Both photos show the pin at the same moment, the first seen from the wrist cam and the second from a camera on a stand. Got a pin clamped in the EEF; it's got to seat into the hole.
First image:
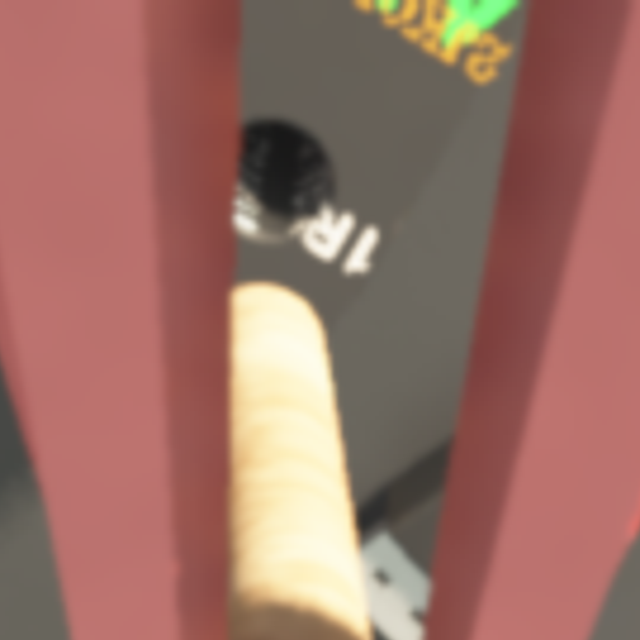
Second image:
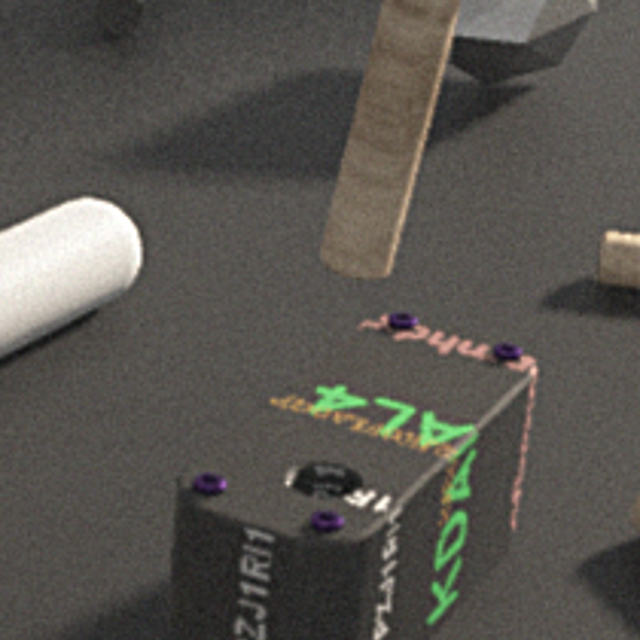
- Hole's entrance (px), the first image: (272, 180)
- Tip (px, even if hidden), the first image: (257, 344)
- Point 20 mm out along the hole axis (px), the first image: (253, 303)
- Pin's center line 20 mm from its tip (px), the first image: (276, 499)
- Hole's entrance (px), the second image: (324, 480)
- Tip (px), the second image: (353, 266)
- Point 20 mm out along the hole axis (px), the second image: (338, 344)
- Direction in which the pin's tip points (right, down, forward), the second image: [-0.26, 0.85, 0.45]
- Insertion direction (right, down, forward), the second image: [-0.12, 0.87, 0.48]
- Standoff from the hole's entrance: 30.0 mm
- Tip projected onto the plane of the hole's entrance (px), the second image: (332, 472)
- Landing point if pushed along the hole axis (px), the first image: (286, 153)

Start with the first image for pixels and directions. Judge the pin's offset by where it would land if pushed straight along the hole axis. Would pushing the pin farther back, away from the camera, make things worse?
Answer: No

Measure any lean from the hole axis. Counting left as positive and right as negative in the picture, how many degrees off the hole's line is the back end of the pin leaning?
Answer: -8°

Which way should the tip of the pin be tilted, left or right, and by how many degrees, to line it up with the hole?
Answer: Right, 8 degrees

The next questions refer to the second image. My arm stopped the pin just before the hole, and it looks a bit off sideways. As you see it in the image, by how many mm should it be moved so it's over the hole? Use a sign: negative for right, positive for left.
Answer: +0.9 mm

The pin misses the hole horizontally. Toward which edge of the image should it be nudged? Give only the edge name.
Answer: left
